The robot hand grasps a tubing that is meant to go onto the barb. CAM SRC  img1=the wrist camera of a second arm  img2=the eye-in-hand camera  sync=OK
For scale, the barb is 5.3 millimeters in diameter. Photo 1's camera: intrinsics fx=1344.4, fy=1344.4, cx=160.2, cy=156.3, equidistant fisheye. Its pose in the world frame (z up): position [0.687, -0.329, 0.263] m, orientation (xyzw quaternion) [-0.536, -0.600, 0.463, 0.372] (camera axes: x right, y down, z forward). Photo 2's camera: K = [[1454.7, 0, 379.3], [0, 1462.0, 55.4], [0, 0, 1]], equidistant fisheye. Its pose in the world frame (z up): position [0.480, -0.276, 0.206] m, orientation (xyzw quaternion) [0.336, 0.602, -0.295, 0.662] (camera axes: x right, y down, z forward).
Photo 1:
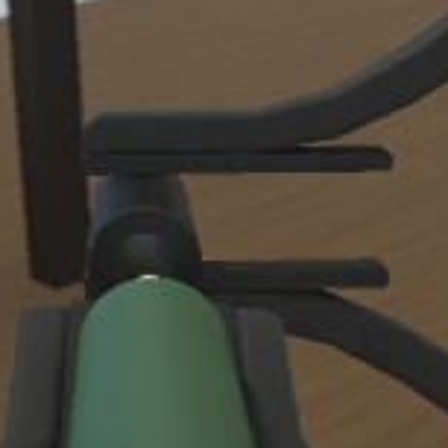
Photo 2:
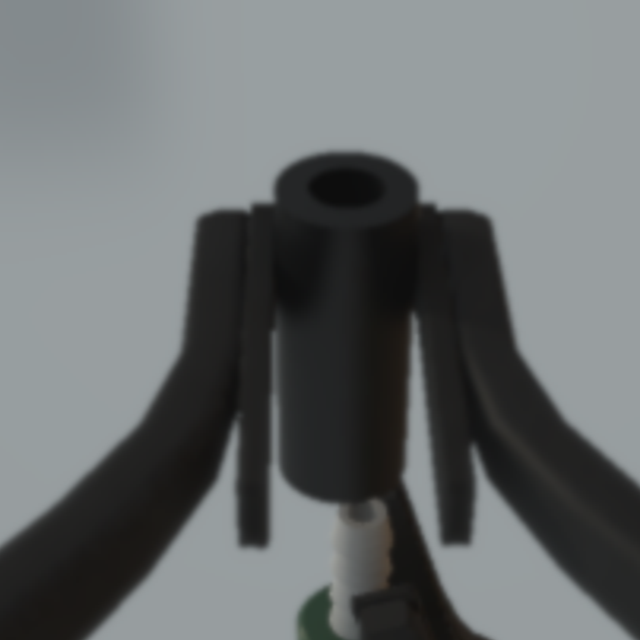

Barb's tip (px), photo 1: [149, 298]
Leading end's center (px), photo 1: [144, 264]
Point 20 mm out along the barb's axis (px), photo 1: [145, 244]
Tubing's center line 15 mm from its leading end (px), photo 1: [142, 227]
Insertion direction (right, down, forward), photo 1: [0.03, 0.17, -0.99]
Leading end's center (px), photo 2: [342, 463]
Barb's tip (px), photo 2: [362, 512]
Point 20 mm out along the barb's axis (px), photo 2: [367, 323]
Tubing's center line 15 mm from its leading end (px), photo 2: [344, 317]
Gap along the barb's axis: 5.4 mm
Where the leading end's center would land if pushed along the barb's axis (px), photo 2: [341, 509]
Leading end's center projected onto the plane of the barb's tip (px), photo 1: [145, 279]
